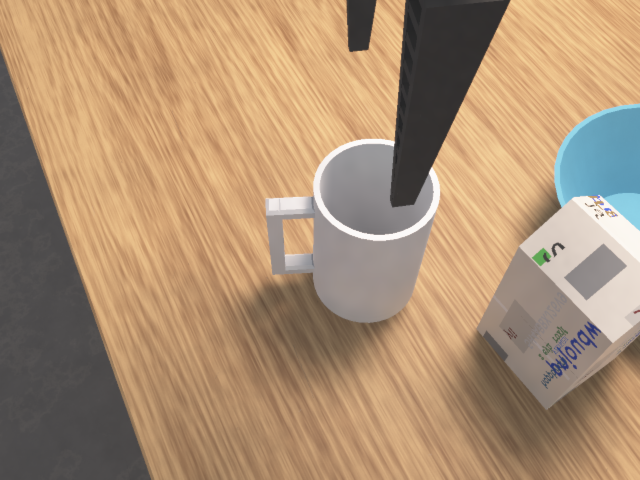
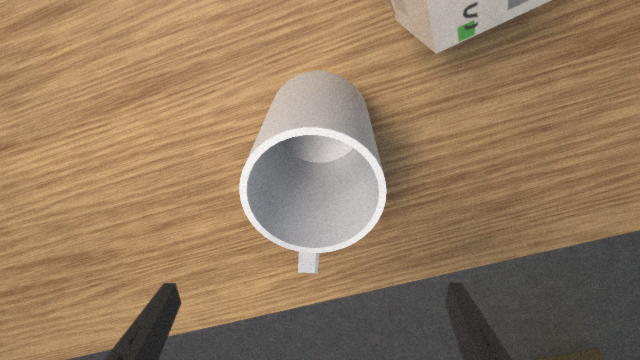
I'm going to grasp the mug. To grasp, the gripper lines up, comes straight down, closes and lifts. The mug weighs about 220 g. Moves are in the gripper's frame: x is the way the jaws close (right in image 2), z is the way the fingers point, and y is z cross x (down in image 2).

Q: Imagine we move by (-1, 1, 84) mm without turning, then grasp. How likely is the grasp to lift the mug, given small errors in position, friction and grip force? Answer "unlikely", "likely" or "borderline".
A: likely

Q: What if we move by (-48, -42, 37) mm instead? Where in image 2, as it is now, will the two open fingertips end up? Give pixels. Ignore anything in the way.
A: (69, 147) and (311, 143)

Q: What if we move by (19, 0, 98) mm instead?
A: (269, 166) and (435, 164)

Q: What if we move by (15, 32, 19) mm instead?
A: (242, 312) and (459, 312)

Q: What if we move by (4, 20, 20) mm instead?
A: (214, 291) and (438, 291)
